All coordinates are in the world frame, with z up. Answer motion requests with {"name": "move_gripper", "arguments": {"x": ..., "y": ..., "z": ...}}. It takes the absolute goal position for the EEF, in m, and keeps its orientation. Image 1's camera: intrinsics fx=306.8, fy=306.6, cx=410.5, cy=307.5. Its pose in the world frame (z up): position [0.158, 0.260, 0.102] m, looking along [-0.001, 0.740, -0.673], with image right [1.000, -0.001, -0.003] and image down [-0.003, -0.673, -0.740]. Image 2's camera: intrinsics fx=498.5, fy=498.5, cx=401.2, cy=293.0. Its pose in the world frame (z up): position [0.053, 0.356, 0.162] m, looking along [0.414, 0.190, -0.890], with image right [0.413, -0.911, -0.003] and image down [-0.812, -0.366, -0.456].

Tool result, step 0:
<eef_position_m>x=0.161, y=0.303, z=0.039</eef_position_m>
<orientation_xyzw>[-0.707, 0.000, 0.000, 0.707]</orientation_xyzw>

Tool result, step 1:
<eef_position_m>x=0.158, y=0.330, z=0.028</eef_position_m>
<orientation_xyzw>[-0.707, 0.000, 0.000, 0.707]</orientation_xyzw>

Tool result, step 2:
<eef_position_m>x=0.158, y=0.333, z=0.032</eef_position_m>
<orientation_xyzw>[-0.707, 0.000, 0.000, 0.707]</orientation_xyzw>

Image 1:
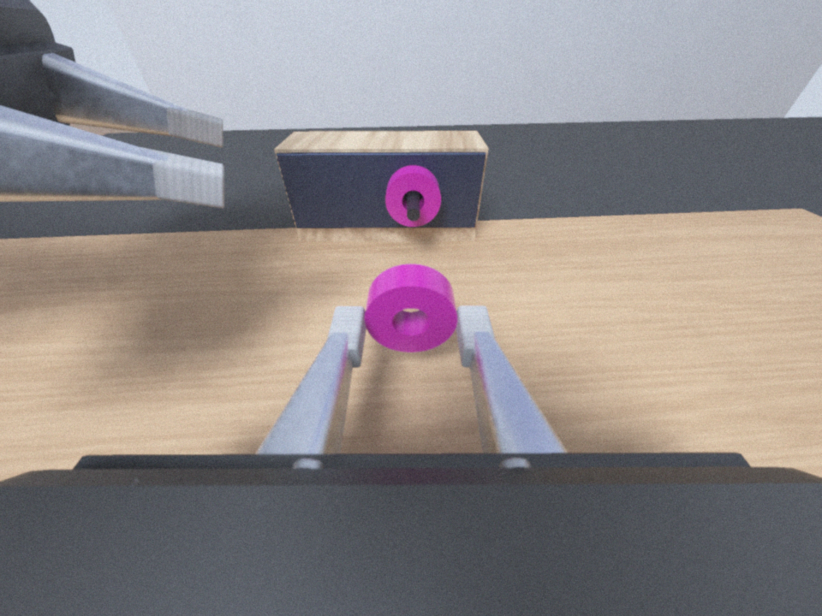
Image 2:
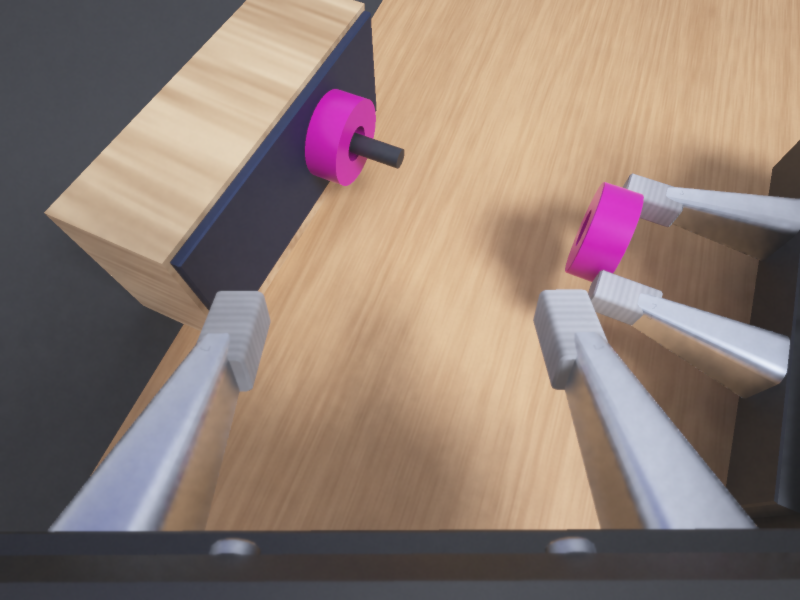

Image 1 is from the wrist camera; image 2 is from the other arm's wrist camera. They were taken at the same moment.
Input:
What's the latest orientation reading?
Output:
[-0.707, 0.000, 0.000, 0.707]

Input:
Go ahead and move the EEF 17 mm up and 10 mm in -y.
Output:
{"name": "move_gripper", "arguments": {"x": 0.158, "y": 0.323, "z": 0.049}}
